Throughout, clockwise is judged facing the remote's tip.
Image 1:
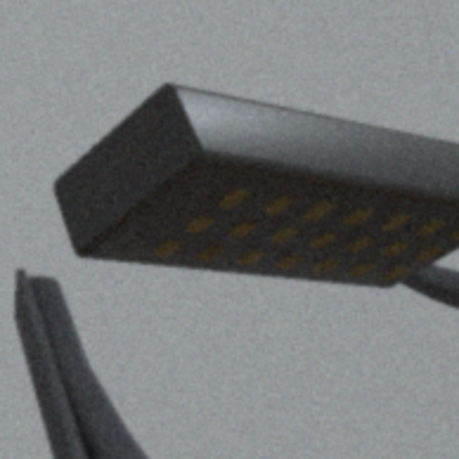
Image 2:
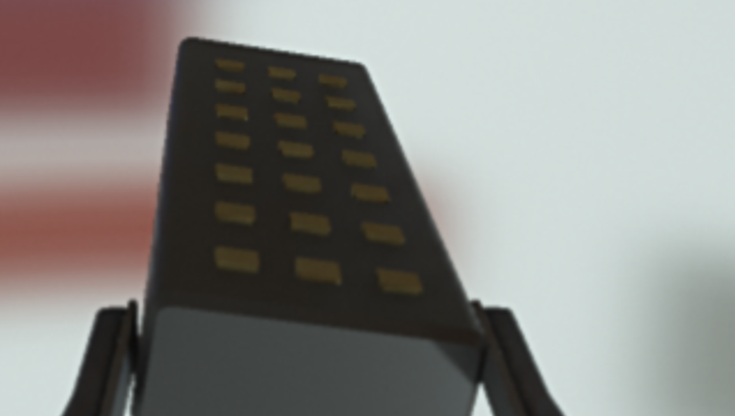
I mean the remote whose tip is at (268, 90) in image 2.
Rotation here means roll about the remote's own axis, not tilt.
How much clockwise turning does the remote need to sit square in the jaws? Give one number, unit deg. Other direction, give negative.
10

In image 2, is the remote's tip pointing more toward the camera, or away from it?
Away

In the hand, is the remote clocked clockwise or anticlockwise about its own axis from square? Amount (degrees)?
Anticlockwise, 10°
